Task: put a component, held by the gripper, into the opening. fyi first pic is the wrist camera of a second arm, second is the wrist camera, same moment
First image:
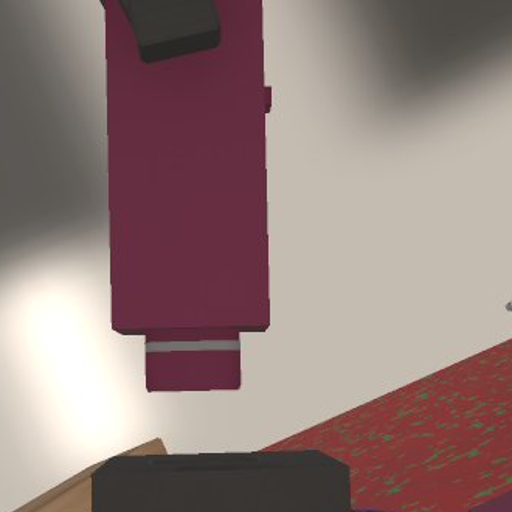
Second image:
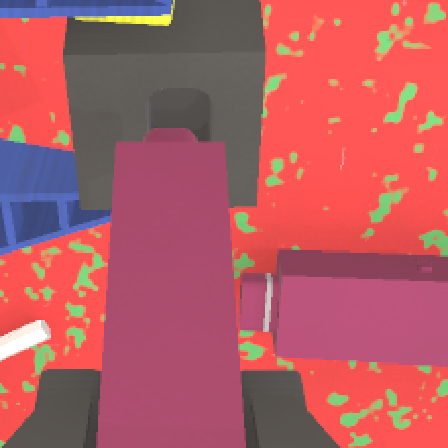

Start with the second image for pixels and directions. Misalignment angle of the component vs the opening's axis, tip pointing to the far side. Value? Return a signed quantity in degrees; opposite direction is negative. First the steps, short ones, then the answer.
If it were straight, the component would be seen about 40° from end-on
It's seen about 40° from end-on
Its tail end leans 40 - 40 = 0°
Answer: 0
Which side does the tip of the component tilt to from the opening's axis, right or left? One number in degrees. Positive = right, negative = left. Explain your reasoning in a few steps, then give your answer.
Tip at (169, 160)
50 mm back along its center line: (170, 426)
If it were straight, that would be at (170, 426)
The difference has a component of 0.0 px left
At about 8.19 px/mm, that's 0.0 / 8.19 = 0.0 mm
Its tail end leans asin(0.0 / 50) = 0° that way
Answer: 0
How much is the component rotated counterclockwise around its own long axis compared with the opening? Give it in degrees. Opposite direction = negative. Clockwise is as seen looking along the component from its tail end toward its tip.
-1
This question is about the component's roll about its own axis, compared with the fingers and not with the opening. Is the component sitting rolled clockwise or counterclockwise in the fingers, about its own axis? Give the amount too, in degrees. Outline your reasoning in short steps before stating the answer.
Across its tip, its midline runs from (144, 160) to (195, 160)
Square in the fingers, that would run from (144, 160) to (195, 160)
So it's rolled about 0°
Answer: 0 degrees
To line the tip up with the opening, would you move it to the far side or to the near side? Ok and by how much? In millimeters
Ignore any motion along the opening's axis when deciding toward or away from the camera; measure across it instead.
Far side, 1.4 mm
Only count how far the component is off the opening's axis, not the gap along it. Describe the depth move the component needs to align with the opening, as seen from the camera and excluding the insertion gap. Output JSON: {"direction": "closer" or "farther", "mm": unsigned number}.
{"direction": "farther", "mm": 1.4}
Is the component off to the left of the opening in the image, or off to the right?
It's off to the left.
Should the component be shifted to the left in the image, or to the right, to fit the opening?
It should be shifted to the right.
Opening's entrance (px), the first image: (205, 459)
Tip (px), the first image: (193, 390)
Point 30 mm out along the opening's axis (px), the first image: (200, 254)
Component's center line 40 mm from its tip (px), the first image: (187, 119)
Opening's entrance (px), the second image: (179, 127)
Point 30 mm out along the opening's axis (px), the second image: (181, 258)
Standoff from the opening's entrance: 10.0 mm
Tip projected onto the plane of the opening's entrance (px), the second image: (169, 121)
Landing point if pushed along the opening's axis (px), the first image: (195, 460)
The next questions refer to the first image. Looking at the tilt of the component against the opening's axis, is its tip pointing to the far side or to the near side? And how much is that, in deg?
0 degrees
